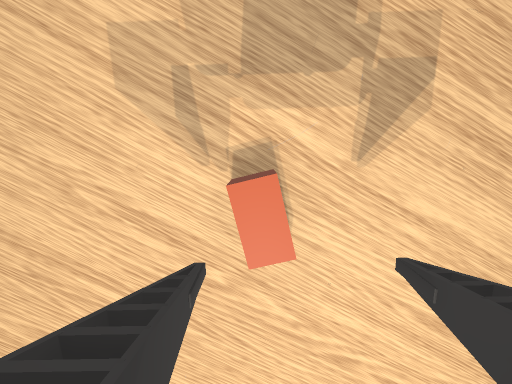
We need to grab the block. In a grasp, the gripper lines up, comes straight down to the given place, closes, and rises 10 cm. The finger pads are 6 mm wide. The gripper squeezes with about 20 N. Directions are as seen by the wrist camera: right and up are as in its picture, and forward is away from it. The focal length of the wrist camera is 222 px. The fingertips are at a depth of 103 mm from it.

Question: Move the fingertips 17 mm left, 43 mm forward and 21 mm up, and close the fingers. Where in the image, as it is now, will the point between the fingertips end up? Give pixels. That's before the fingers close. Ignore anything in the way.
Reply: (261, 211)

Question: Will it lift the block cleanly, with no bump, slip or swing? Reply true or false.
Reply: true

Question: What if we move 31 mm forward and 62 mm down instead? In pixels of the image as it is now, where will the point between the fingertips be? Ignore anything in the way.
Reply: (289, 350)

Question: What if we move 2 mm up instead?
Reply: (300, 261)

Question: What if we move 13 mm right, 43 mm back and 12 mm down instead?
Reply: (379, 361)
